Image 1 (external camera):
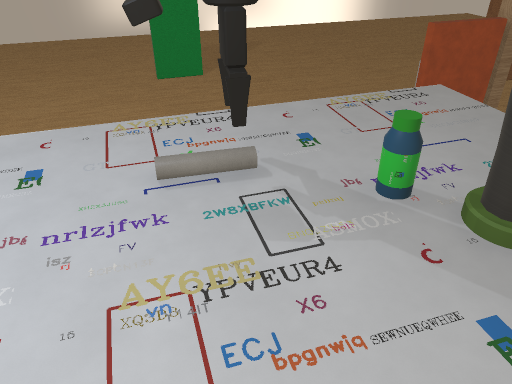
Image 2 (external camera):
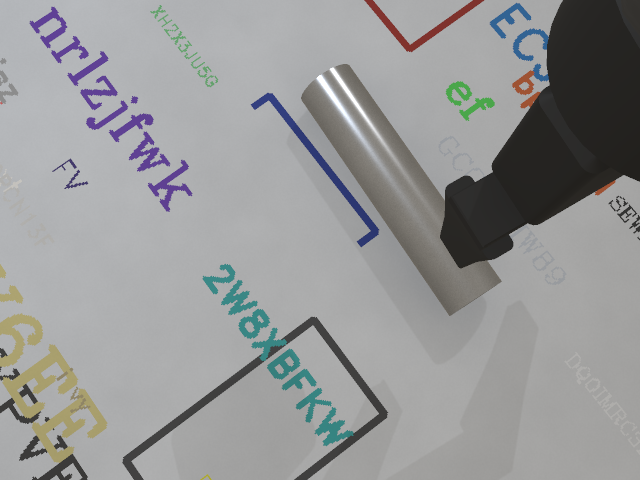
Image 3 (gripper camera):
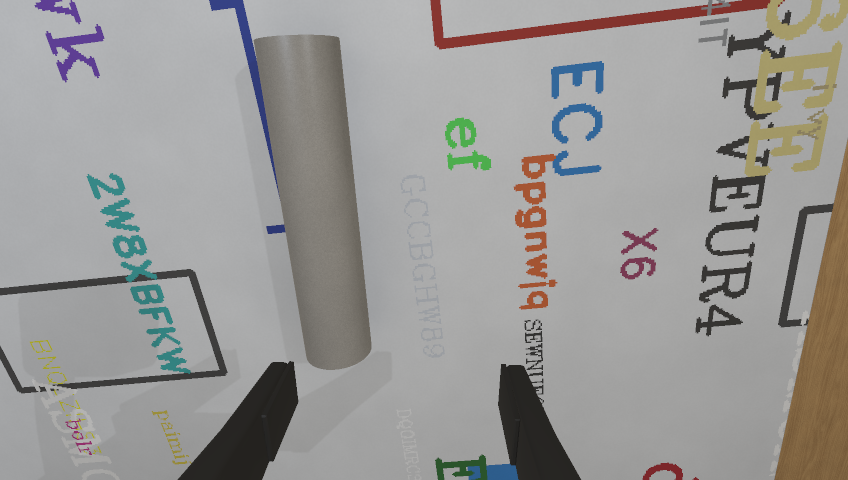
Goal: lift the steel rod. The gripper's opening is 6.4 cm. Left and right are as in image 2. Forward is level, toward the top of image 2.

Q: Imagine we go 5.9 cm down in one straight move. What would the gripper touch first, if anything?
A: The steel rod
